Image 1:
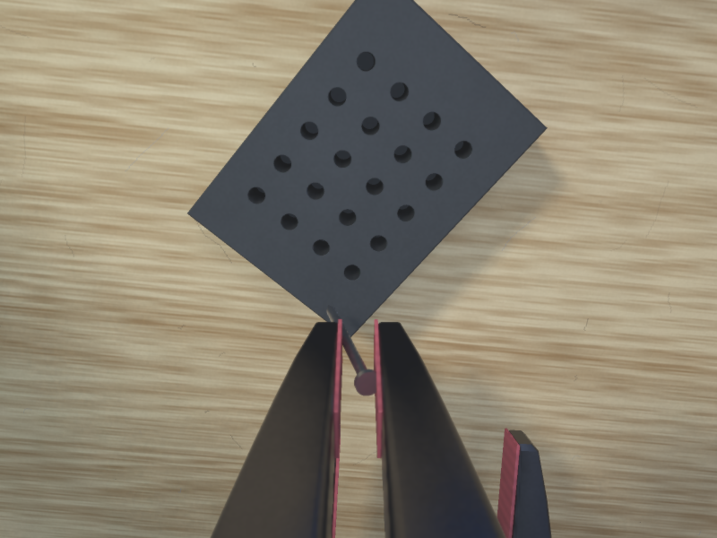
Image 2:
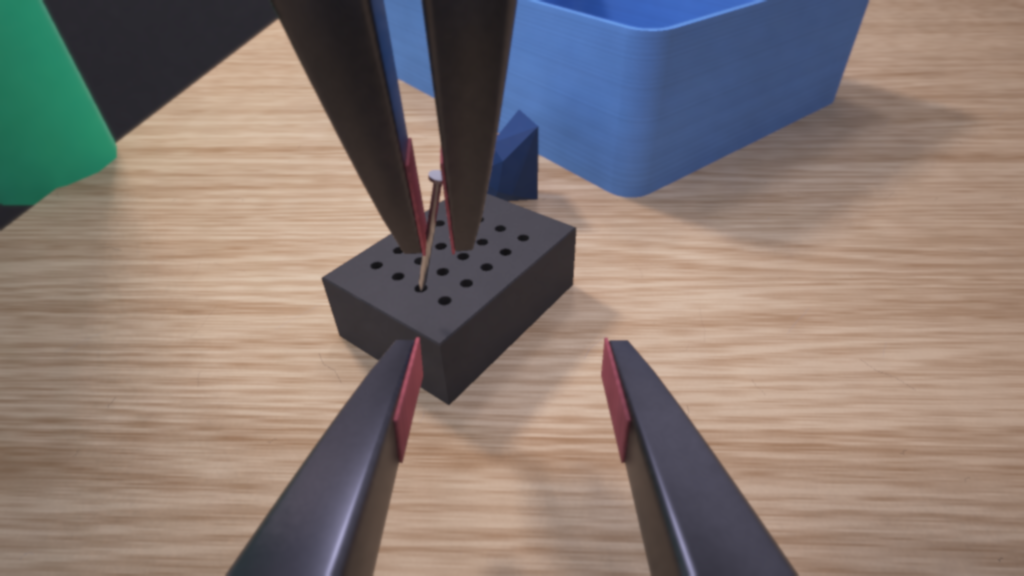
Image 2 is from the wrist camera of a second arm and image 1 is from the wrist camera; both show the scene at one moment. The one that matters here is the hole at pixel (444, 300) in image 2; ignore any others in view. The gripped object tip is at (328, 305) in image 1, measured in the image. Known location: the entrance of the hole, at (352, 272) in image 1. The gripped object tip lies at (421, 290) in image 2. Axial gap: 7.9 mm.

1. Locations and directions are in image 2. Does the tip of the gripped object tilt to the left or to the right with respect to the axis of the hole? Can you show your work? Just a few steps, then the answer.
Tip at (421, 290)
30 mm back along its center line: (436, 190)
If it were straight, that would be at (403, 187)
The difference has a component of 32.1 px to the right
At about 4.54 px/mm, that's 32.1 / 4.54 = 7.1 mm
Its back end leans asin(7.1 / 30) = 14° that way, so its tip points to the left
Answer: Left
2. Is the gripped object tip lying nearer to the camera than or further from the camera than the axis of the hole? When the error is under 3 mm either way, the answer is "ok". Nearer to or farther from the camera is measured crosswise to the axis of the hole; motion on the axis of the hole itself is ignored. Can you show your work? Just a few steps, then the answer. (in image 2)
Image 2: tip at (421, 290), hole at (444, 300)
Image 1: tip at (328, 305), hole at (352, 272)
Let g be the gap along the axis, d the offset away from image 2's camera, and s the offset to the right in image 2
s ≈ -5.7 mm
In image 2 it looks 3.3 mm out along the axis: 0.76 g + 0.65 d + 0.02 s = 3.3
In image 1 it looks 7.2 mm out along the axis: 0.33 g - 0.93 d - 0.16 s = 7.2
Solving: g = 7.9 mm, d = -4.0 mm
Answer: Nearer
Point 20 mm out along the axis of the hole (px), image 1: (351, 307)
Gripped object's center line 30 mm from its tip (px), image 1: (362, 372)
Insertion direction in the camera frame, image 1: [0.00, -0.32, 0.95]
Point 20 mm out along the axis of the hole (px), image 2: (436, 240)
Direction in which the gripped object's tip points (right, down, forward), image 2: [-0.22, 0.75, 0.63]
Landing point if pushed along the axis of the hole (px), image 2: (425, 313)
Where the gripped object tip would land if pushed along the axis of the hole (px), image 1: (330, 292)
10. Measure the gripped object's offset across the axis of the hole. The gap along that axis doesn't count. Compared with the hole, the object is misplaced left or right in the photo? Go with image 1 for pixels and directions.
Left
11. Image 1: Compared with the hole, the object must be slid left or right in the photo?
Right
